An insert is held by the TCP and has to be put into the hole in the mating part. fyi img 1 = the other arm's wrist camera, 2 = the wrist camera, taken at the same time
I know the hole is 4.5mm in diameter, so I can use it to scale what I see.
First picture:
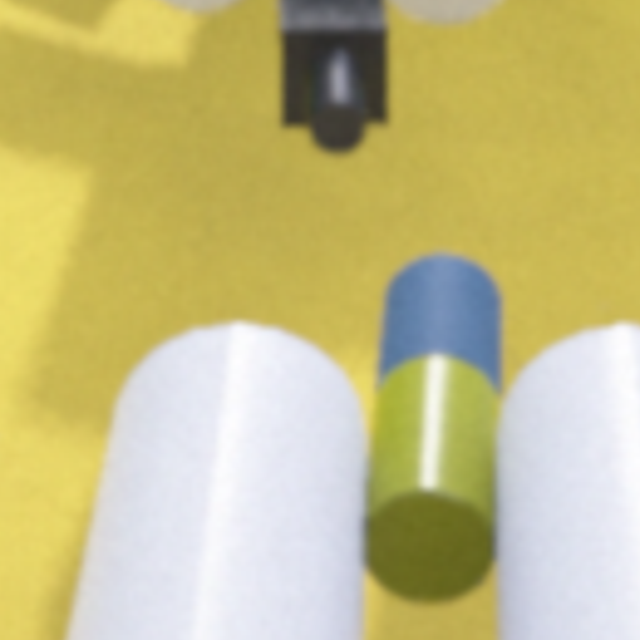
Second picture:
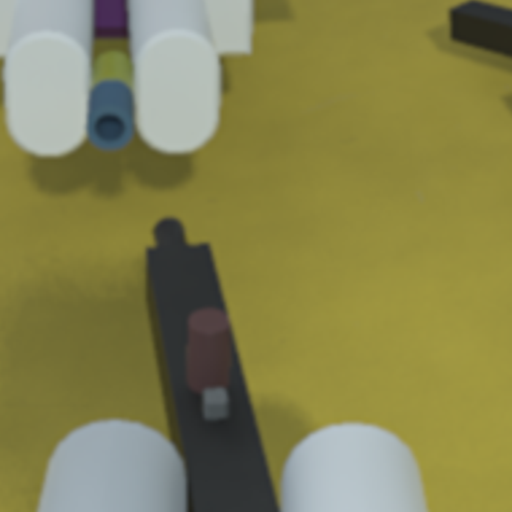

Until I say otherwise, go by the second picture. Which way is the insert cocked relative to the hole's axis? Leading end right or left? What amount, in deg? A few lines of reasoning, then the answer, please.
Leading end at [168, 229]
50 mm back along its center line: [224, 486]
If it were straight, that would be at [174, 457]
The difference has a component of 50.9 px right
At about 9.98 px/mm, that's 50.9 / 9.98 = 5.1 mm
Its tail end leans asin(5.1 / 50) = 6° that way, so its leading end points left
Answer: Left, 6°
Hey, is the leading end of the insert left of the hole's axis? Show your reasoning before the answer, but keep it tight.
Leading end at [168, 229], hole at [109, 127]
Gap along the axis ≈ 28.4 mm
Pushed straight in, it lands at [166, 144]
Its miss has a component of 56.8 px right
Scale that way ≈ 6.68 px/mm
Offset = 56.8 / 6.68 = 8.5 mm
Answer: No
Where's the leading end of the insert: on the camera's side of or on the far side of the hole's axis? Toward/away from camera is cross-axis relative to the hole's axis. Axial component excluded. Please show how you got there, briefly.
The second picture: leading end at [168, 229], hole at [109, 127]
The first picture: leading end at [338, 129], hole at [443, 306]
Let g be the gap along the axis, d the offset away from the second picture's camera, and s the offset to the right in the second picture
s ≈ 8.5 mm
In the second picture it looks 13.0 mm out along the axis: 0.39 g + 0.92 d - 0.05 s = 13.0
In the first picture it looks 11.9 mm out along the axis: 0.52 g - 0.85 d - 0.07 s = 11.9
Solving: g = 28.3 mm, d = 2.6 mm
Answer: Far side
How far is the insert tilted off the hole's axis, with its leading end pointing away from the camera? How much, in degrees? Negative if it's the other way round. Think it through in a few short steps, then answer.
Leading end at [168, 229]
50 mm back along its center line: [224, 486]
If it were straight, that would be at [174, 457]
The difference has a component of 31.3 px away from the camera
At about 8.31 px/mm, that's 31.3 / 8.31 = 3.8 mm
Its tail end leans asin(3.8 / 50) = 4° that way, so its leading end points towards the camera
Answer: -4
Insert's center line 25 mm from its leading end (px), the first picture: [329, 9]
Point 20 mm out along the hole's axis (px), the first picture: [452, 151]
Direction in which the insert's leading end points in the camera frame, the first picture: [0.07, 0.26, -0.96]
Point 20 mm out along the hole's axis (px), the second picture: [105, 184]
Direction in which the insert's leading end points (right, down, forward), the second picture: [-0.16, -0.44, 0.88]
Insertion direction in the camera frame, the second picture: [-0.07, -0.37, 0.92]
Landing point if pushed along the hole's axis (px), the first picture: [305, 343]
